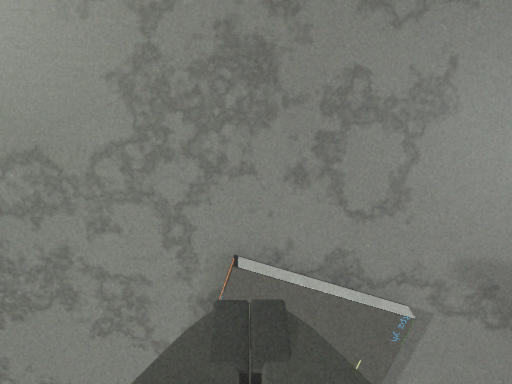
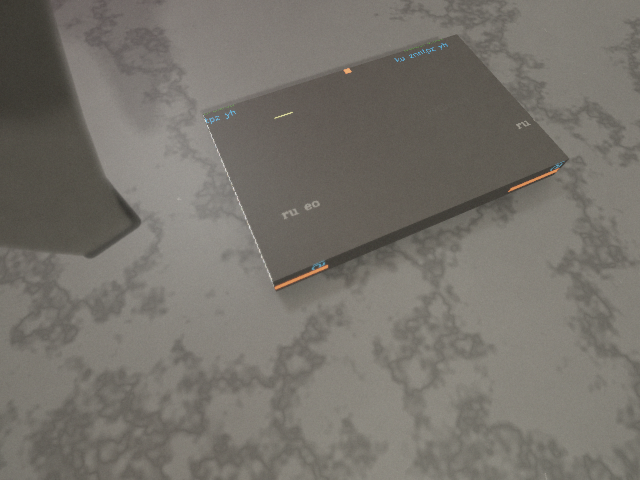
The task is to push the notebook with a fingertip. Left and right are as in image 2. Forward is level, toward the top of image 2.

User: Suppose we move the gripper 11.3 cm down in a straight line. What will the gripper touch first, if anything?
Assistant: The table
